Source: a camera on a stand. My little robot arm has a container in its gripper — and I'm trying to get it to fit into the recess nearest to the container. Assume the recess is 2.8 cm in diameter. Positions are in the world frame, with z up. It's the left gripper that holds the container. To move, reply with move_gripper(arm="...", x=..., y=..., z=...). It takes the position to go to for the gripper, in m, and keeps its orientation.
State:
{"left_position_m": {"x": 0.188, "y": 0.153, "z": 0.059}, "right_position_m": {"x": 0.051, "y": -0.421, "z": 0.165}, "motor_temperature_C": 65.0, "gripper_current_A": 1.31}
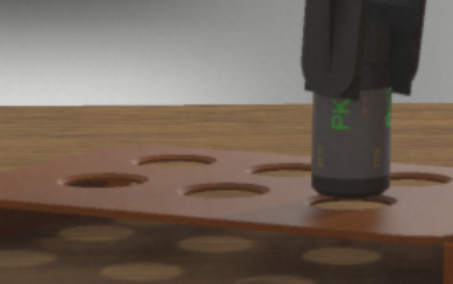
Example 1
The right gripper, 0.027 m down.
move_gripper(arm="right", x=0.051, y=-0.421, z=0.138)
